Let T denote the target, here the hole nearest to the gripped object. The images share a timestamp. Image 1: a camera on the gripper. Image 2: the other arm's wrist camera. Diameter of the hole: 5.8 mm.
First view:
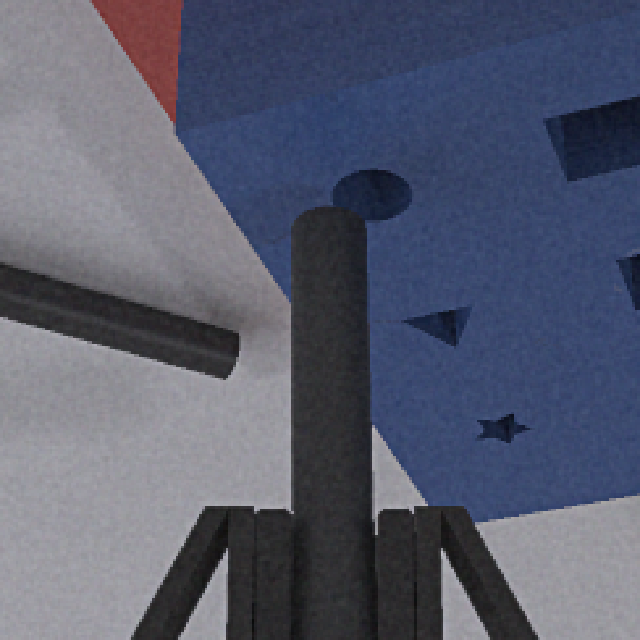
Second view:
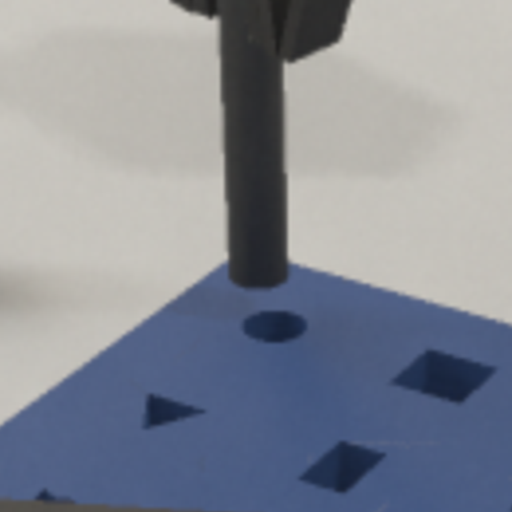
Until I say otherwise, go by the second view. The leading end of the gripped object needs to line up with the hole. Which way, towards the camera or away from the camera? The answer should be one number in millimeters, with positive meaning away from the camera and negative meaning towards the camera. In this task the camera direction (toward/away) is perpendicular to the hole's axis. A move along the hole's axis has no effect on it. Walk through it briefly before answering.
The second view: leading end at [258, 275], hole at [274, 326]
The first view: leading end at [329, 229], hole at [372, 196]
Let g be the gap along the axis, d the offset away from the second view's camera, and s the offset to the right in the second view
s ≈ -1.3 mm
In the second view it looks 4.5 mm out along the axis: 0.88 g + 0.48 d = 4.5
In the first view it looks 2.2 mm out along the axis: 0.77 g - 0.39 d - 0.5 s = 2.2
Solving: g = 3.5 mm, d = 2.9 mm
Final answer: -2.9

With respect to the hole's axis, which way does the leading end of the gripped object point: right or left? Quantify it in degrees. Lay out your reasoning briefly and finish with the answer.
Leading end at [258, 275]
20 mm back along its center line: [251, 61]
If it were straight, that would be at [253, 59]
The difference has a component of 1.5 px left
At about 12.09 px/mm, that's 1.5 / 12.09 = 0.1 mm
Its back end leans asin(0.1 / 20) = 0° that way
Final answer: 0 degrees

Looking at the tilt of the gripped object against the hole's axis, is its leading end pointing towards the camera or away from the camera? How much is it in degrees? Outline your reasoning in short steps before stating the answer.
If it were straight, the gripped object would be seen about 62° from end-on
It's seen about 61° from end-on
Its back end leans 62 - 61 = 1° towards the camera, so its leading end points away from the camera
Final answer: Away, 1 degree

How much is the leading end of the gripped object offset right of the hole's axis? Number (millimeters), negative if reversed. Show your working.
Leading end at [258, 275], hole at [274, 326]
Gap along the axis ≈ 3.5 mm
Pushed straight in, it lands at [259, 310]
Its miss has a component of 15.0 px left
Scale that way ≈ 11.36 px/mm
Offset = 15.0 / 11.36 = 1.3 mm
Final answer: -1.3
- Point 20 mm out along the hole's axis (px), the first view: [375, 434]
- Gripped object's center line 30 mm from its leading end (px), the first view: [334, 618]
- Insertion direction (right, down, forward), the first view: [0.00, -0.88, 0.47]
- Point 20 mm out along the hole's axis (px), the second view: [270, 112]
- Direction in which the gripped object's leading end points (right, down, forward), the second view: [-0.02, 0.79, 0.61]
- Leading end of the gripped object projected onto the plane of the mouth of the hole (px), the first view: [329, 190]
